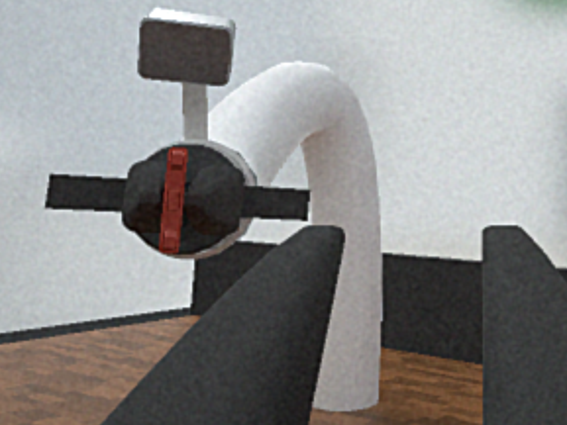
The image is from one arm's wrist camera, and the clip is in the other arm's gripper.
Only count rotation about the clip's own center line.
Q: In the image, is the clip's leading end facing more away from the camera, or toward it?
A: Toward
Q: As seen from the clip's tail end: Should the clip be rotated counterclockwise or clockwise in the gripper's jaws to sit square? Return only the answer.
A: Counterclockwise
